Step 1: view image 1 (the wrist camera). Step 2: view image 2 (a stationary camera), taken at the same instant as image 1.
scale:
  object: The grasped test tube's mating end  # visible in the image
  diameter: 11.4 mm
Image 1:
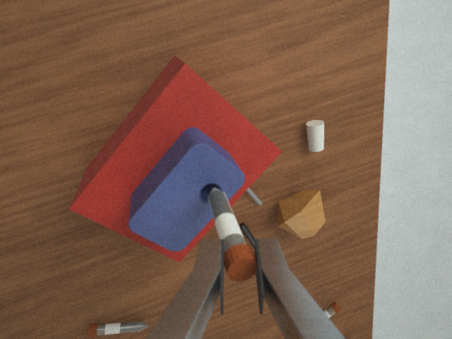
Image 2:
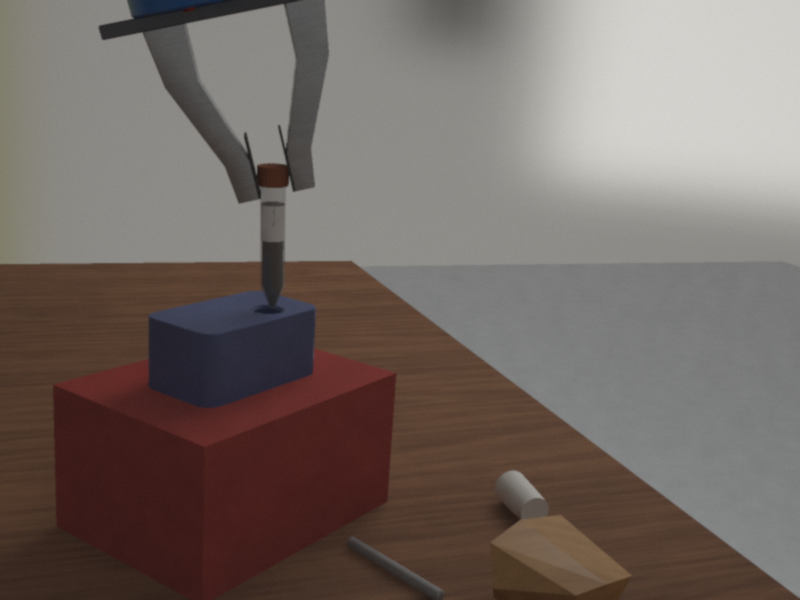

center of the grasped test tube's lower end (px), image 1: [214, 189]
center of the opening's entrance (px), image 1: [210, 194]
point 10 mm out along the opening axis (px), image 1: [214, 202]
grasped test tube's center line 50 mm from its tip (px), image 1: [233, 242]
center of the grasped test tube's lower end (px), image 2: [272, 307]
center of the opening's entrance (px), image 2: [267, 309]
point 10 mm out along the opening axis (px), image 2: [268, 288]
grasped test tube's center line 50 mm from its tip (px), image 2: [272, 203]
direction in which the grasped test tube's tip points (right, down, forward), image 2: [-0.04, 0.95, 0.30]
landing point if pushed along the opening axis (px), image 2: [272, 307]
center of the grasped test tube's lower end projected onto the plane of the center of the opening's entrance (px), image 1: [213, 189]
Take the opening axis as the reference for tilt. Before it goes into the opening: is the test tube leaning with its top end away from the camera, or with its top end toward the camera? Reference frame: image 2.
toward
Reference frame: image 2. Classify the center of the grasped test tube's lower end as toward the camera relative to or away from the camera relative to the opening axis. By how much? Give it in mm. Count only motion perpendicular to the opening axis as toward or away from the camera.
away, 3.3 mm
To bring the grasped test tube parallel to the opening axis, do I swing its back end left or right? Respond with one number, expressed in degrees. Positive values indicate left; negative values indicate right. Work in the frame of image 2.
-1.7
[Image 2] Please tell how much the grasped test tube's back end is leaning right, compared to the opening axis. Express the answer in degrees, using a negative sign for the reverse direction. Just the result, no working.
-1.7
